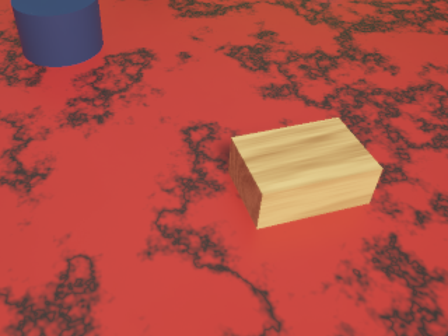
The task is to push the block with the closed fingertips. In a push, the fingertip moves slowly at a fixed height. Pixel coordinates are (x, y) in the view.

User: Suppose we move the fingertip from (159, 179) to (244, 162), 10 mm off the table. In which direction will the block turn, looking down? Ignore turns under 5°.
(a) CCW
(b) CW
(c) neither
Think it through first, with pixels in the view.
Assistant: In the view, it goes mostly right.
The center of mass is at (299, 170). Projected to the push's height, it's at (298, 175).
The push's line passes above the center of mass.
Pushing right, above the center of mass, turns it clockwise.
Answer: b
